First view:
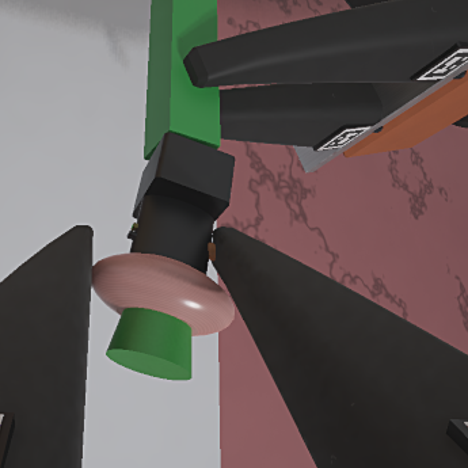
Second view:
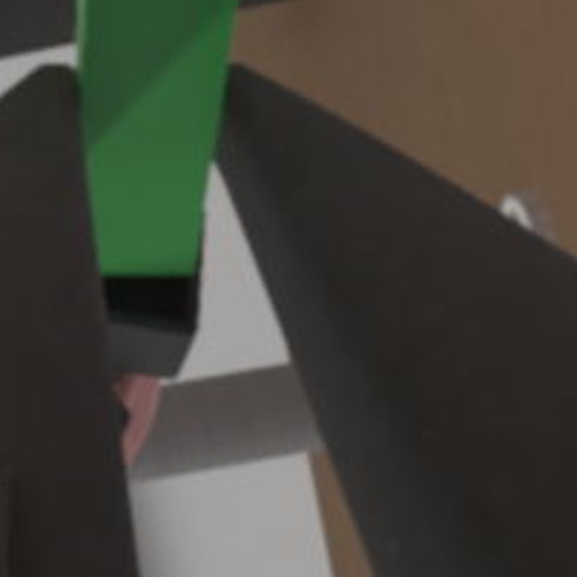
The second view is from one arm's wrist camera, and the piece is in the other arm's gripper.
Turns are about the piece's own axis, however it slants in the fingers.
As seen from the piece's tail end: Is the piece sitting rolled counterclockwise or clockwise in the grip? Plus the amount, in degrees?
15 degrees clockwise

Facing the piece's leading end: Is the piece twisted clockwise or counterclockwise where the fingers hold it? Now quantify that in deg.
15 degrees counterclockwise
